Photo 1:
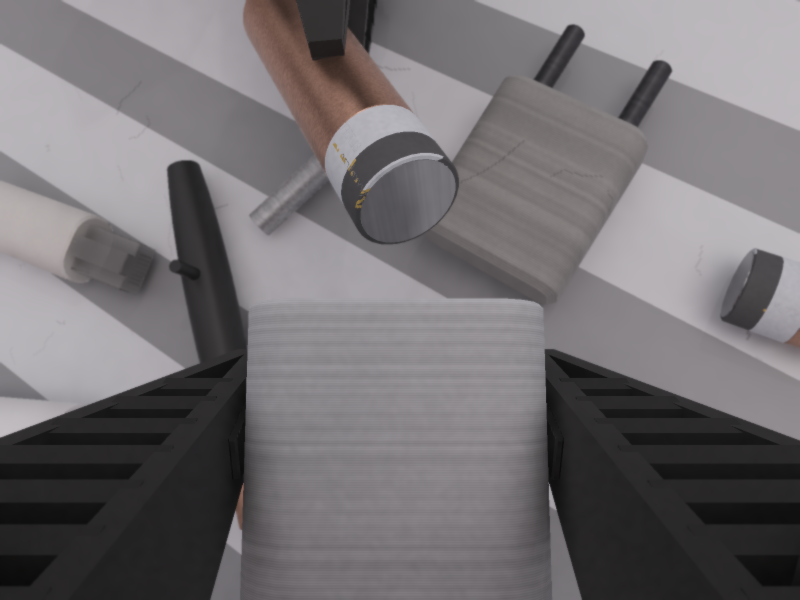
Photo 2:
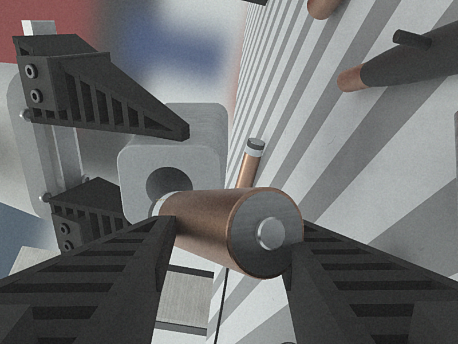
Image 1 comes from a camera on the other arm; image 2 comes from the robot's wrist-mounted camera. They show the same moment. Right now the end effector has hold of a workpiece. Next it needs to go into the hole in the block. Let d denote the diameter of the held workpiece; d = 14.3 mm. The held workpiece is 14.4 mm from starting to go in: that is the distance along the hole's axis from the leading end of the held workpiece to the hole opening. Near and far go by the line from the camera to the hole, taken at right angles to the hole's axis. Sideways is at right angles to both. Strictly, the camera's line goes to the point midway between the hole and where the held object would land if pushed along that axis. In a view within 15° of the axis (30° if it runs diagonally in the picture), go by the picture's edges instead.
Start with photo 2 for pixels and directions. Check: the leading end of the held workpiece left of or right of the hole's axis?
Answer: right
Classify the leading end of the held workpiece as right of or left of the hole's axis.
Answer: right
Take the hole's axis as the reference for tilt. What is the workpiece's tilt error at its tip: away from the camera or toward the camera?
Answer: The tip is off by 35° away from the camera.
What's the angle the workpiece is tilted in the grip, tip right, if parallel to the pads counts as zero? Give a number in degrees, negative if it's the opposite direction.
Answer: -25
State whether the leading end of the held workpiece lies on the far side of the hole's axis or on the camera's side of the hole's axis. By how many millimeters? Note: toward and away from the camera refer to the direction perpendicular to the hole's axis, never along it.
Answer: far side, 0.3 mm
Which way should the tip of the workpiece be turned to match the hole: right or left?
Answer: Right
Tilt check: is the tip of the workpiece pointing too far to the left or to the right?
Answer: left
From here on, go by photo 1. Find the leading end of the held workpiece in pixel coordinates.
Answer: (409, 203)
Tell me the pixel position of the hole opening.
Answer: (394, 316)
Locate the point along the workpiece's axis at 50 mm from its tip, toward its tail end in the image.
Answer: (284, 15)
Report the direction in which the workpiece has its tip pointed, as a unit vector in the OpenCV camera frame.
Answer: [0.41, 0.72, -0.56]
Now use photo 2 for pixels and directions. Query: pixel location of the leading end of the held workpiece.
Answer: (172, 217)
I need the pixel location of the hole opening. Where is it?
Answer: (169, 188)
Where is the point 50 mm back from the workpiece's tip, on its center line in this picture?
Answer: (268, 233)
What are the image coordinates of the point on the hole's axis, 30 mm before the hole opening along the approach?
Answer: (146, 243)
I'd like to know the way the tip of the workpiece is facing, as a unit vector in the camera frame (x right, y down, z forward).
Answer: [-0.43, 0.06, 0.90]
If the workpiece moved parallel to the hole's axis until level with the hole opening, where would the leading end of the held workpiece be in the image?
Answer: (180, 194)
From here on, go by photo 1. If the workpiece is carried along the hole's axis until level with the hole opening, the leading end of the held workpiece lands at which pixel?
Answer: (409, 319)
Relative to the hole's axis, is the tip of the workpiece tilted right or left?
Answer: right
